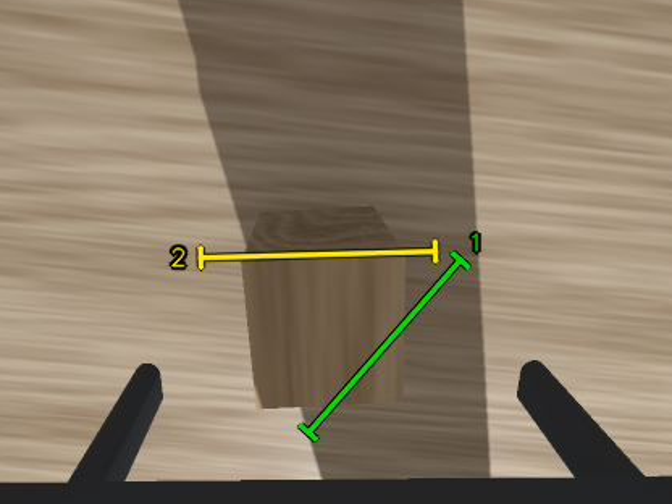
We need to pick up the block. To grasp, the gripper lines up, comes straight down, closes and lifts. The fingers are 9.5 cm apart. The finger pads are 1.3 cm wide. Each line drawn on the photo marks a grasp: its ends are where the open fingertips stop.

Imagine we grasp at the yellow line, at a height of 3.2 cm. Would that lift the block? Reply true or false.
true
